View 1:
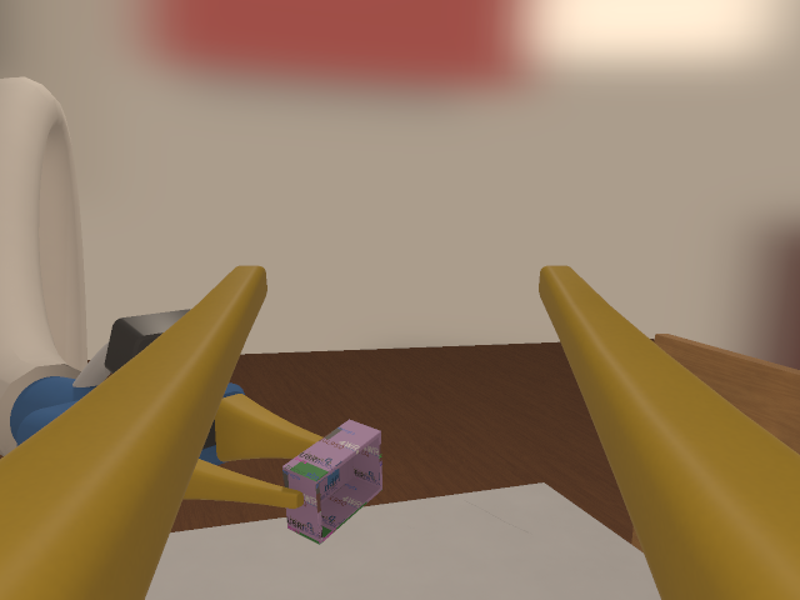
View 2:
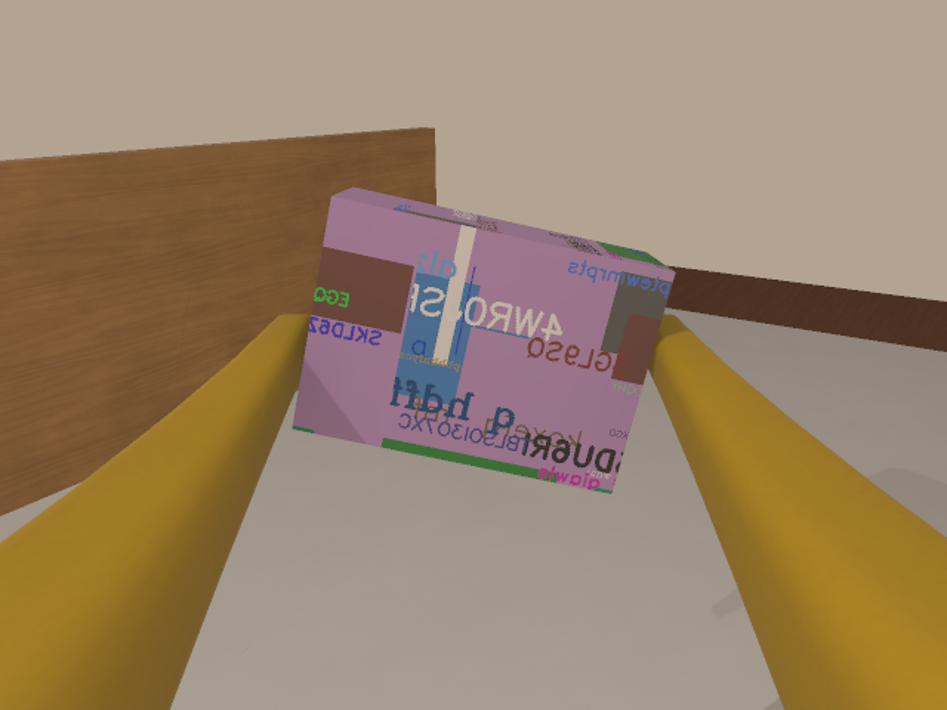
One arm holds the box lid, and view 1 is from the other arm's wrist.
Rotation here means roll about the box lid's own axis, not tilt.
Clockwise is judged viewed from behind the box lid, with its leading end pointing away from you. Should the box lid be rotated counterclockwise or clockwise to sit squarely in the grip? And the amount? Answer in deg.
12° counterclockwise
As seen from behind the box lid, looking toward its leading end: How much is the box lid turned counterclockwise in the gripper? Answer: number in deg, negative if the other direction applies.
-12
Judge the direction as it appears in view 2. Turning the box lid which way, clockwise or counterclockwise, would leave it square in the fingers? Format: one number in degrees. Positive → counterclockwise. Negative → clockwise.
12
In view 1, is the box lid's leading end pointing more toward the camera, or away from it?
Toward
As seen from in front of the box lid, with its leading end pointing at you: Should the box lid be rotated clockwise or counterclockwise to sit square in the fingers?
Clockwise
